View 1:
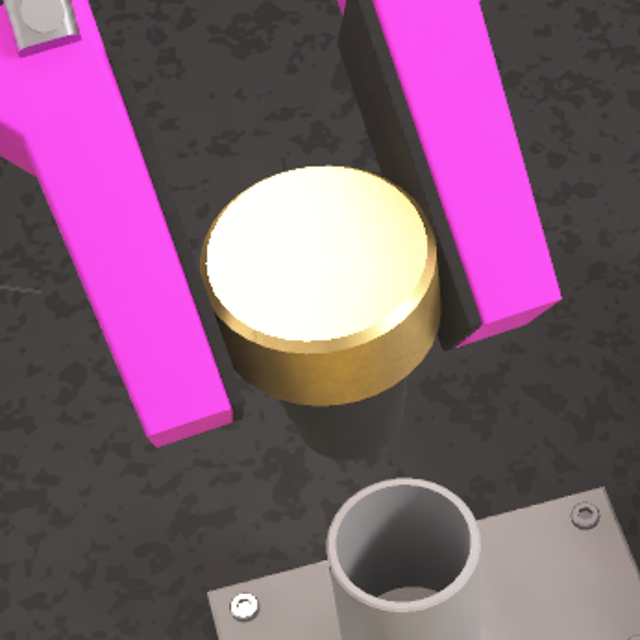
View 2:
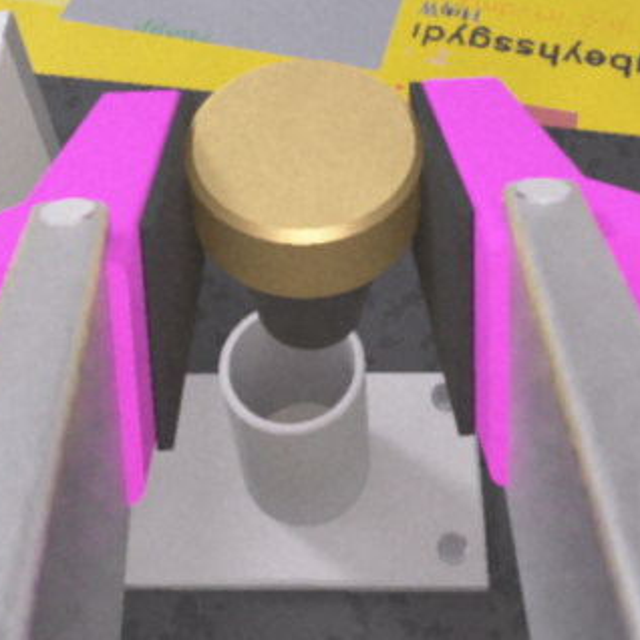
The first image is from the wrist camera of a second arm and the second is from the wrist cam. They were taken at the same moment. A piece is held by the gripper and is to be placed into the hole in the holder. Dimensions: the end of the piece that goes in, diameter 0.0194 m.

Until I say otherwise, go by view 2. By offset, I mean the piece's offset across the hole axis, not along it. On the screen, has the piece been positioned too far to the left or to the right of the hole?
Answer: It has been positioned too far to the right.
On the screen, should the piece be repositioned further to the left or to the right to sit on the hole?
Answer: It should be repositioned further to the left.
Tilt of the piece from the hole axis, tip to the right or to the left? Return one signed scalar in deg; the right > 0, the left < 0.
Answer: -2
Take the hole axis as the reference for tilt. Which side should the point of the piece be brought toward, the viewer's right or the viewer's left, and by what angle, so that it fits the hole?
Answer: The viewer's right, 2°
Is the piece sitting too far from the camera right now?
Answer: No
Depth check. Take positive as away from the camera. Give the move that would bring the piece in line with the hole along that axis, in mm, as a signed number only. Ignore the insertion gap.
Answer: +6.5
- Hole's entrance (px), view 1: [403, 542]
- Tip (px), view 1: [348, 412]
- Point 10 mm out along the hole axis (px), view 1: [400, 507]
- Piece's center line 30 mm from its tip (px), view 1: [320, 270]
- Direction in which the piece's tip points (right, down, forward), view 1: [0.03, 0.48, 0.88]
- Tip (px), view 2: [310, 301]
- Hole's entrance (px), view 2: [291, 363]
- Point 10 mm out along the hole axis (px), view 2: [286, 330]
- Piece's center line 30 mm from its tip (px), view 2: [304, 159]
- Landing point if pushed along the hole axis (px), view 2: [321, 398]
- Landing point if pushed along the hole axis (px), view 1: [361, 517]
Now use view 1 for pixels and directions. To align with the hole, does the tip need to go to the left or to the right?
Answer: Right
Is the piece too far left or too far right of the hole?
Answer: left
